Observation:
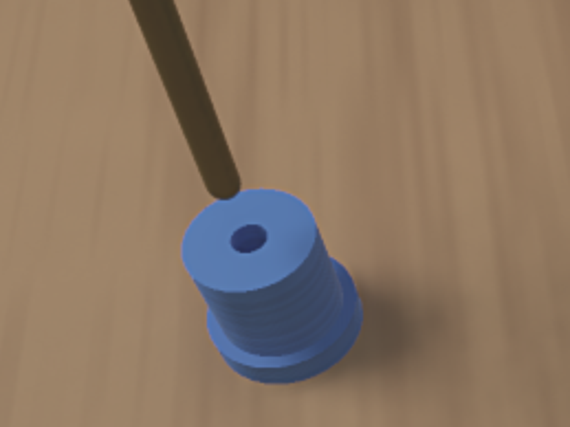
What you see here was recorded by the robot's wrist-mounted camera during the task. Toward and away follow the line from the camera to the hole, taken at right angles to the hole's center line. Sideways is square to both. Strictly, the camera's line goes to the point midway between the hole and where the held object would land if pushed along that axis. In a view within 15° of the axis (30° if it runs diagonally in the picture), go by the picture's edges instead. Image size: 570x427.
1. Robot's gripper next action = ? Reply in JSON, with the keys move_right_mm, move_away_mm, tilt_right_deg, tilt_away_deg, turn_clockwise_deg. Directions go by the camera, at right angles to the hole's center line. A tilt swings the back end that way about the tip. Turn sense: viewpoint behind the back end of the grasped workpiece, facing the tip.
{"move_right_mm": 0.0, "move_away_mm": 1.3, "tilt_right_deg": -4, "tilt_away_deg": -4, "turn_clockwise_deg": 0}
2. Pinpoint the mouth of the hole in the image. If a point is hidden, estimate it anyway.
(249, 238)
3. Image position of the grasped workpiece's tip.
(228, 195)
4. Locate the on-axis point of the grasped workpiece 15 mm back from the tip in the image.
(192, 104)
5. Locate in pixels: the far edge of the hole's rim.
(242, 226)
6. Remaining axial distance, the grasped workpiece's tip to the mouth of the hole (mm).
10.2 mm
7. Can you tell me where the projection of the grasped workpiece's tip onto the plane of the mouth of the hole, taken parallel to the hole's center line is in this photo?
(252, 244)
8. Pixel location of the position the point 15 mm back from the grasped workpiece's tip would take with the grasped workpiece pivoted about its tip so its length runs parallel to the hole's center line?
(187, 112)
